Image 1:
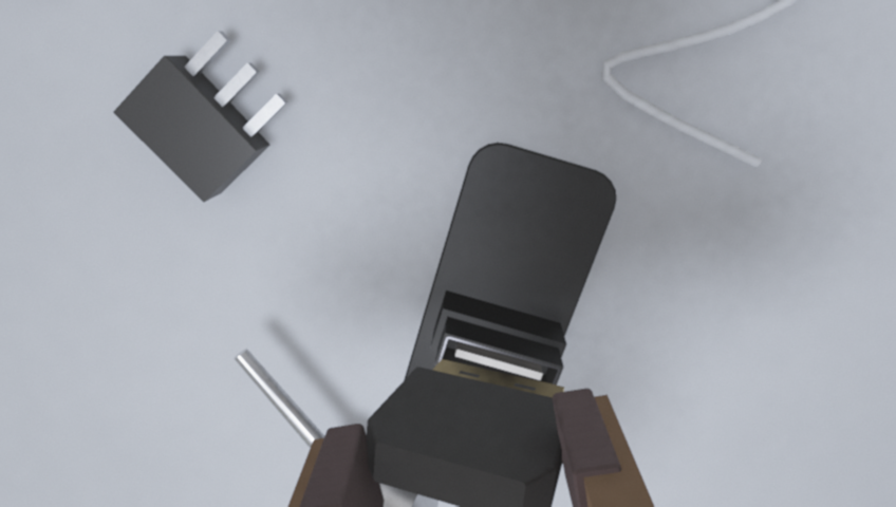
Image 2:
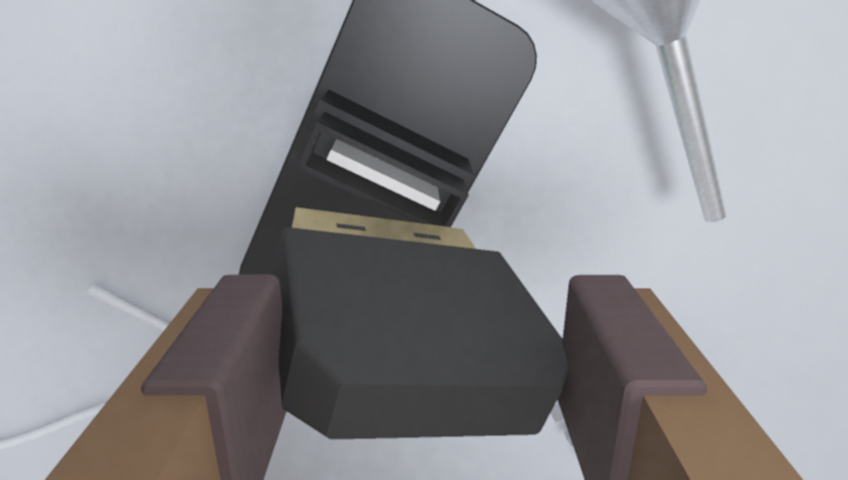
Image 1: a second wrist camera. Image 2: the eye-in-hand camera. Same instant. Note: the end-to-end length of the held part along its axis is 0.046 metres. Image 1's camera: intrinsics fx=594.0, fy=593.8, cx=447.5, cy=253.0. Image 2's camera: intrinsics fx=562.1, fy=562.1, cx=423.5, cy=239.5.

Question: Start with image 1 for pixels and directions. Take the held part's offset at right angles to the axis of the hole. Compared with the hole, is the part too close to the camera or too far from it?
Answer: Too close

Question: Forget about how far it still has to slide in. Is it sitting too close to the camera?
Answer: Yes

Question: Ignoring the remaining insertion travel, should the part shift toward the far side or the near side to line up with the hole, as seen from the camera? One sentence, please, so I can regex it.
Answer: It should shift toward the far side.

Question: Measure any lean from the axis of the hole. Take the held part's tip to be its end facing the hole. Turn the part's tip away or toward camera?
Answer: toward

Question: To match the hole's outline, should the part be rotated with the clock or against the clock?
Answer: with

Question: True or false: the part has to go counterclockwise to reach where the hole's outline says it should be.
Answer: False.

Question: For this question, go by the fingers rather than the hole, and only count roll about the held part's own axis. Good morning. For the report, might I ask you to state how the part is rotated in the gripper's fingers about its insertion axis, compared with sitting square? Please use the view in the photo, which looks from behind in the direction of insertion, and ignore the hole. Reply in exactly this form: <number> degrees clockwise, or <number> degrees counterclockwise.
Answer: 17 degrees clockwise

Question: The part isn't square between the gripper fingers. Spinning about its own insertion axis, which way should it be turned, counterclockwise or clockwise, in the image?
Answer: counterclockwise

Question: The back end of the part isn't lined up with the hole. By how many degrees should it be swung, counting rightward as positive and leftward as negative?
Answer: +15°

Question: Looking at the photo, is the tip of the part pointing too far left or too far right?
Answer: It's pointing too far right.
